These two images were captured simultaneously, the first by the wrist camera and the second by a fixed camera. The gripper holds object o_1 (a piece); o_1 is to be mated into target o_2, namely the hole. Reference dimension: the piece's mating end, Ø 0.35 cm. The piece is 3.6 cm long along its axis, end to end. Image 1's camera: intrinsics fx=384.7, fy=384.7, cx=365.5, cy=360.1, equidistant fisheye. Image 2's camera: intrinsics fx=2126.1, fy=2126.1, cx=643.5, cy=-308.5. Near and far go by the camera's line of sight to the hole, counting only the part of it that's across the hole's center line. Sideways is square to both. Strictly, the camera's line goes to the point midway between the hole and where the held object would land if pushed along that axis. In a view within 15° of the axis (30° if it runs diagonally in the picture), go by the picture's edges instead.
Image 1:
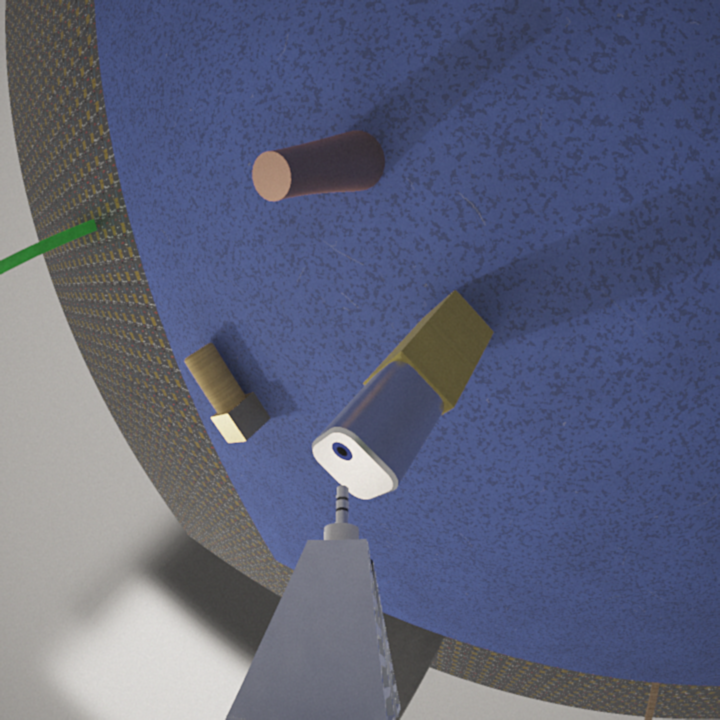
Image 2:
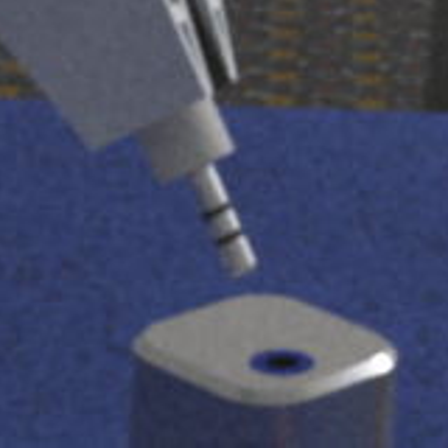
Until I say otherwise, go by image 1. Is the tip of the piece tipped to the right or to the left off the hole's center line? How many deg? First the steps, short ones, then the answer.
Tip at (342, 486)
10 mm back along its center line: (342, 516)
If it were straight, that would be at (324, 510)
The difference has a component of 17.6 px to the right
At about 3.51 px/mm, that's 17.6 / 3.51 = 5.0 mm
Its back end leans asin(5.0 / 10) = 30° that way, so its tip points to the left
So: 30 degrees left

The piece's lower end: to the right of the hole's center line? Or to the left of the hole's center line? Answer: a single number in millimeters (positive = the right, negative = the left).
6.9

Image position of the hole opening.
(342, 451)

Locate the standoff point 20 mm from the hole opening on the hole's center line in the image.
(304, 496)

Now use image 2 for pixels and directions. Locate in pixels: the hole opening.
(281, 362)

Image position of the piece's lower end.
(244, 272)

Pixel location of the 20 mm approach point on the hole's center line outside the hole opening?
(292, 200)

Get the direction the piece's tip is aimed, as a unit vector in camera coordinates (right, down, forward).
[0.42, 0.90, -0.06]

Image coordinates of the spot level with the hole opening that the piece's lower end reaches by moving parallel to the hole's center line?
(239, 346)

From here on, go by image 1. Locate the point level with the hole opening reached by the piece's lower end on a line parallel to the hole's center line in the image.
(358, 466)
